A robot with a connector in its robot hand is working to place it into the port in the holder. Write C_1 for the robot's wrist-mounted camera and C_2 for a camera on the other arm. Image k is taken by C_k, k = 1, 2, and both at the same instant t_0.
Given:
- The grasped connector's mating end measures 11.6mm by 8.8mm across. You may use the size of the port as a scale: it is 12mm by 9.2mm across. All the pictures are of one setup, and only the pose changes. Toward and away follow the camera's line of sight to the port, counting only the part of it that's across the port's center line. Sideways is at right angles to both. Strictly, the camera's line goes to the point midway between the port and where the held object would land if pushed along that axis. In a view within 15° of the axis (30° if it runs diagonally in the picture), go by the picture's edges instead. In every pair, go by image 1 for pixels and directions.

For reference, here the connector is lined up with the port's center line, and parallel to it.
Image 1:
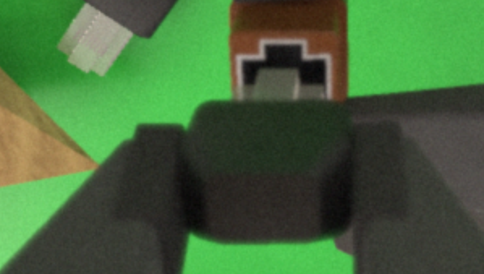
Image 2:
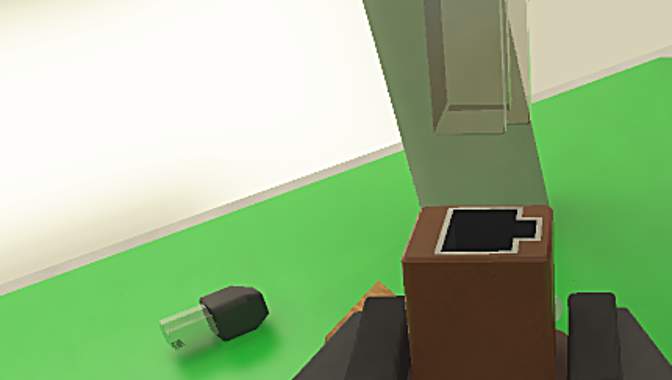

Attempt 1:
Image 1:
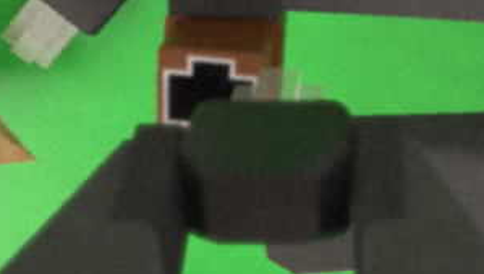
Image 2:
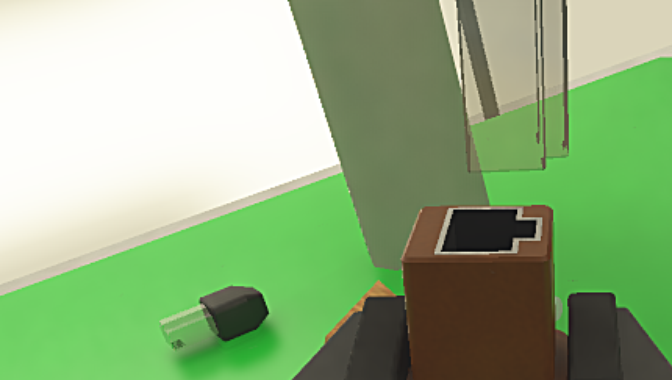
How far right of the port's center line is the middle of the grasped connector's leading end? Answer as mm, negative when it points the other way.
10

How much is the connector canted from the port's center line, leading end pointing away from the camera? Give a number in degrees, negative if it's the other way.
0

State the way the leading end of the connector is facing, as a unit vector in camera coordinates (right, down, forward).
[0.00, -0.41, 0.91]

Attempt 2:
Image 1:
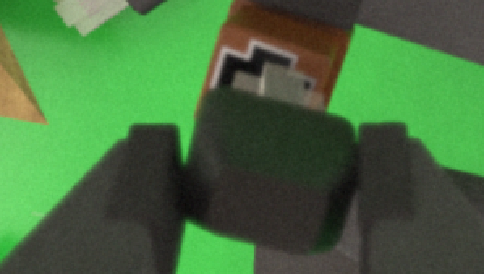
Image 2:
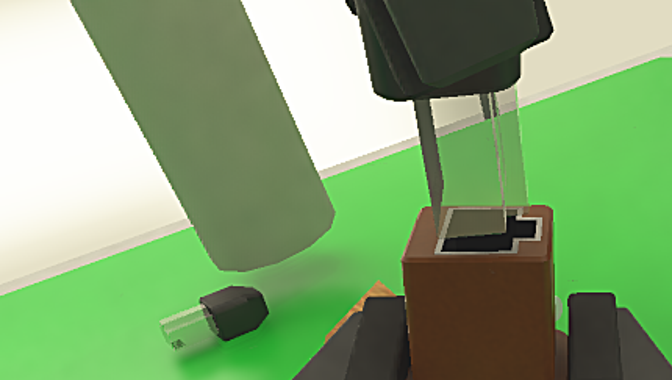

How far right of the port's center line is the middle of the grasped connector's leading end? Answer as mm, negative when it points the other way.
2

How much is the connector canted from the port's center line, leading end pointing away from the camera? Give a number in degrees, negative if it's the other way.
-2

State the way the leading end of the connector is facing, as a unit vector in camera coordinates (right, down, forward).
[-0.05, -0.43, 0.90]

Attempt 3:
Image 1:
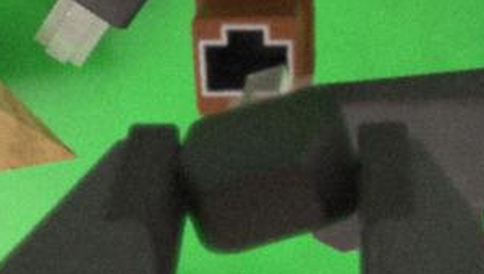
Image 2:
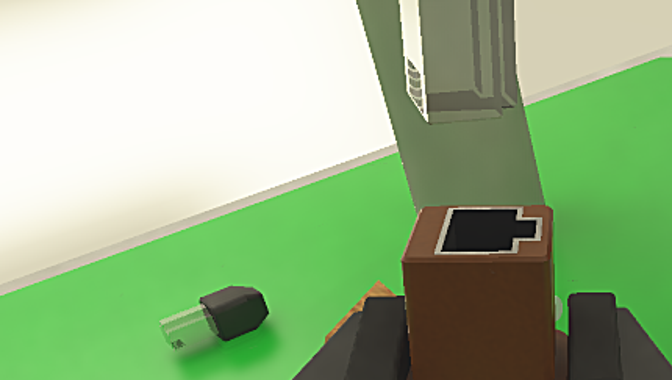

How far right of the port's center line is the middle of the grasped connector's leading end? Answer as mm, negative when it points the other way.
6

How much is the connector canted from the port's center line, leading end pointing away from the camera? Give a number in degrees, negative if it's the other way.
0

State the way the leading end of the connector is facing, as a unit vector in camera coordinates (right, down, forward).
[-0.02, -0.40, 0.91]

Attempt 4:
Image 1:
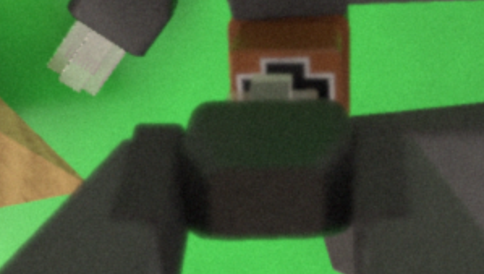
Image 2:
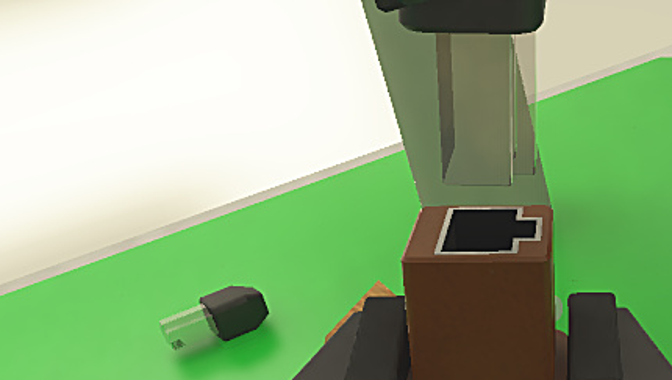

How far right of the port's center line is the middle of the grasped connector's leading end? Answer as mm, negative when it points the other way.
-2

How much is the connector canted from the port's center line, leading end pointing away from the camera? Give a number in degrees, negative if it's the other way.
2

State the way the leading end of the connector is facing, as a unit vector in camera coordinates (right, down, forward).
[-0.06, -0.36, 0.93]
